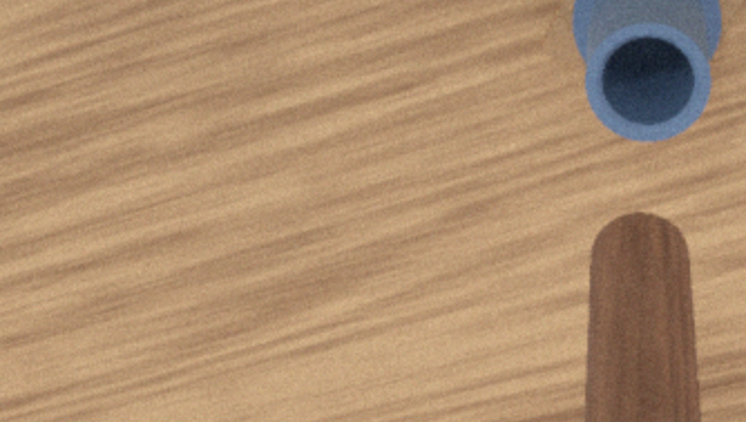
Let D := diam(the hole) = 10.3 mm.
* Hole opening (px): (648, 83)
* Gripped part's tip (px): (639, 257)
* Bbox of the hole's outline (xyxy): [601, 38, 694, 126]
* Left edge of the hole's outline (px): (601, 83)
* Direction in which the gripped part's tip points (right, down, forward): [-0.01, -0.45, 0.89]
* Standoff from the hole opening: 32.8 mm
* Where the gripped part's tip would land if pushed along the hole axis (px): (639, 132)
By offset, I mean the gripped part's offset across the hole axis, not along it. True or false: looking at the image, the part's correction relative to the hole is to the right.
True
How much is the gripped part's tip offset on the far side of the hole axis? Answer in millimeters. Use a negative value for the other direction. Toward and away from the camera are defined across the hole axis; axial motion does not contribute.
5.8
